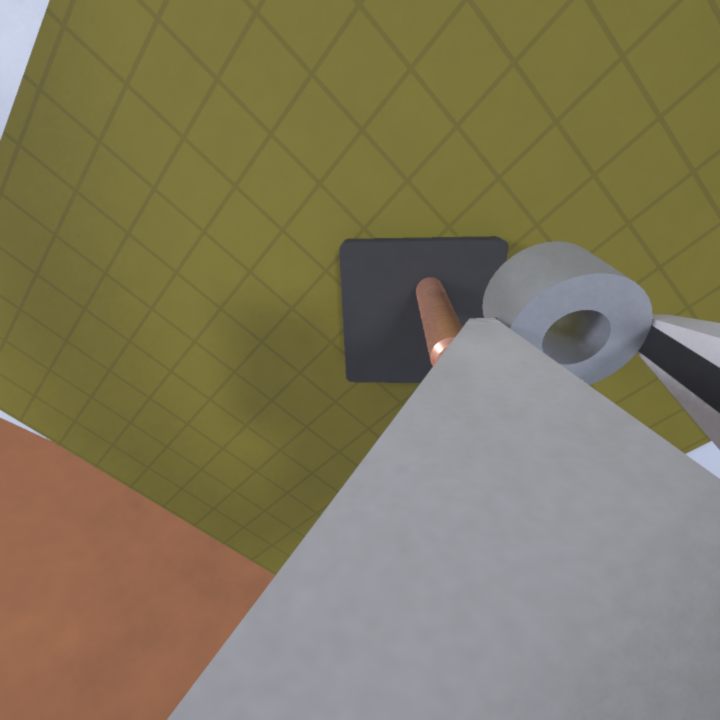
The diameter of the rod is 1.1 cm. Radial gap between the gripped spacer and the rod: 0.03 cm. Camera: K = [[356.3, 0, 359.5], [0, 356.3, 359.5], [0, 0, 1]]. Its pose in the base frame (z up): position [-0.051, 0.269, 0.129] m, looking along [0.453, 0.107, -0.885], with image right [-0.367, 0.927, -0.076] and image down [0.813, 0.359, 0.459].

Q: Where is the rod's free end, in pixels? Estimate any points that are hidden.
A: (452, 359)
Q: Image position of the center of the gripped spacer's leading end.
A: (539, 297)
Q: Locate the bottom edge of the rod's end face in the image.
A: (450, 372)
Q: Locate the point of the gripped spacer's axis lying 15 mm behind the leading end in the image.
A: (569, 331)
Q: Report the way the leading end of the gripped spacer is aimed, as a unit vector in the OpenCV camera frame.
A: [0.04, -0.57, 0.82]
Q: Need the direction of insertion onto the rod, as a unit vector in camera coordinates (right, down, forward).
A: [0.08, -0.46, 0.89]
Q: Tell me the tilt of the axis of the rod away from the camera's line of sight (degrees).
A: 29 degrees
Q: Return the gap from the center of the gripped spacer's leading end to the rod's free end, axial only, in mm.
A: 3.3 mm
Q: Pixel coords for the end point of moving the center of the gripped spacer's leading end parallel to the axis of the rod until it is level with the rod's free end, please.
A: (534, 292)
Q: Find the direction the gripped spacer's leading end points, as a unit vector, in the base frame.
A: [-0.11, -0.09, -0.99]
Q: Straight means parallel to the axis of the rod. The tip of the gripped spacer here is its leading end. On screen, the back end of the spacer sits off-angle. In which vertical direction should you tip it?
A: Up
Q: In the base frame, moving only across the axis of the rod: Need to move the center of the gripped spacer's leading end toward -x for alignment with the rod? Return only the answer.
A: No
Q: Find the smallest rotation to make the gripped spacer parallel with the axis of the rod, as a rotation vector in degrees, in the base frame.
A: [5, -6, 0]
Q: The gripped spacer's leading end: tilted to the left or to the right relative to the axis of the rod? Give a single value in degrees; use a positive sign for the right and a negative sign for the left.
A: -2
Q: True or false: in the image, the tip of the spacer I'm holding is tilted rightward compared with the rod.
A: False
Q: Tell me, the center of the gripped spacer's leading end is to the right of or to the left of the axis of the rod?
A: Right
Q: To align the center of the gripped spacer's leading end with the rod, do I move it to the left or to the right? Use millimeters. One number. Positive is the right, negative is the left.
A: -16.4
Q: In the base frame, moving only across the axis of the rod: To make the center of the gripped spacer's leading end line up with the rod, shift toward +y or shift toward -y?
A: -y
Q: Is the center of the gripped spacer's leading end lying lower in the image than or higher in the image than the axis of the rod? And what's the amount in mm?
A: Higher, 17.9 mm
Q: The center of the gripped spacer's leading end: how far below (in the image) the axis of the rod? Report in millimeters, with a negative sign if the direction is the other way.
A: -17.9
